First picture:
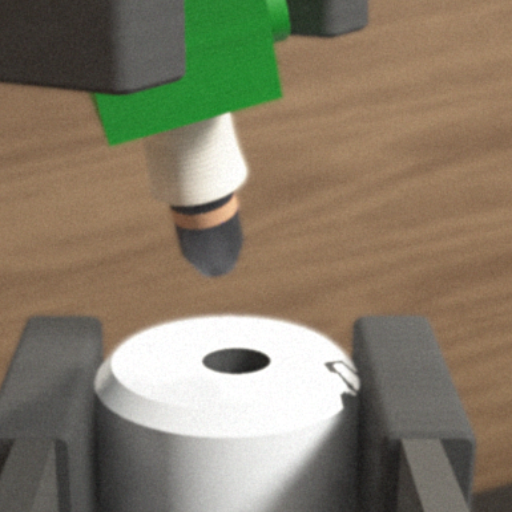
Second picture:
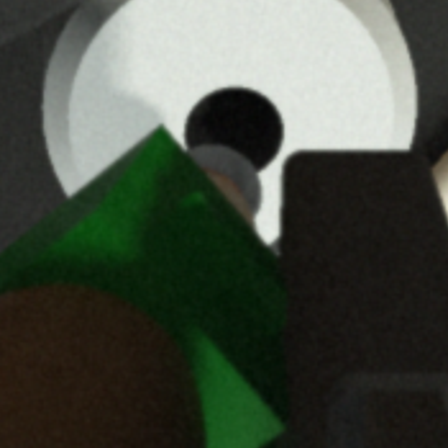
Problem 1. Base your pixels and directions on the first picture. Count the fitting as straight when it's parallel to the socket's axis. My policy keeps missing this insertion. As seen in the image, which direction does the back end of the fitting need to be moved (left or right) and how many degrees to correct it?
Right, 10.0 degrees
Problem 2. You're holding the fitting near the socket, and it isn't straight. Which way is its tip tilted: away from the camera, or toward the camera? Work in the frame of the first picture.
away
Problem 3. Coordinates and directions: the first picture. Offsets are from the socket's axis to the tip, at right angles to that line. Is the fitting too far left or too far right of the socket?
left
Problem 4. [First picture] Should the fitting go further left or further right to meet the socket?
right
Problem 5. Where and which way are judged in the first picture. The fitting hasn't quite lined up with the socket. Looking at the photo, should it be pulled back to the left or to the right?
It should be pulled back to the right.
